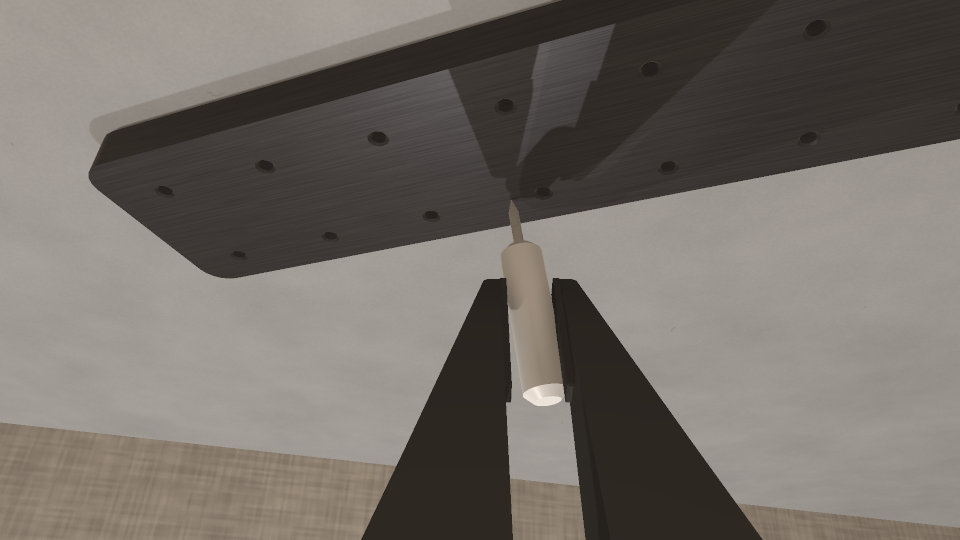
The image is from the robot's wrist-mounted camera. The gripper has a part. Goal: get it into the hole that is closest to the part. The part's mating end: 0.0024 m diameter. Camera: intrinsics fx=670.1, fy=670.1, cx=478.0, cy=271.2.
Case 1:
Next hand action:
Tilt the part's back end 8 degrees to the left and 3 degrees nearer to the camera, pivoting on its leading end. Shift the part 8 mm to the right and 2 mm nearer to the camera. Then push it straight in.

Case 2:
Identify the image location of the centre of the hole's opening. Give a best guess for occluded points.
(543, 193)

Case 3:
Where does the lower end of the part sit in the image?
(511, 200)

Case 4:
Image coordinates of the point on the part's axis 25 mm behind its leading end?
(527, 287)

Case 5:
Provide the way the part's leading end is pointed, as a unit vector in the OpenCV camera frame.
[-0.12, -0.86, 0.50]

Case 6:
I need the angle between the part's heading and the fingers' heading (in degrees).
23

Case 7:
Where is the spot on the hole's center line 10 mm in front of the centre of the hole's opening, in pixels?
(544, 226)

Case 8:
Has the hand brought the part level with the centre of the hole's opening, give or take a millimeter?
yes

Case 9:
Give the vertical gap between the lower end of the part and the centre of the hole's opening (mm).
0

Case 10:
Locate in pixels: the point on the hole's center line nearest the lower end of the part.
(543, 194)

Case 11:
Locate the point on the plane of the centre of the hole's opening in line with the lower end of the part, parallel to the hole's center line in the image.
(511, 200)

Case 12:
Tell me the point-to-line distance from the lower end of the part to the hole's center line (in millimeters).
8
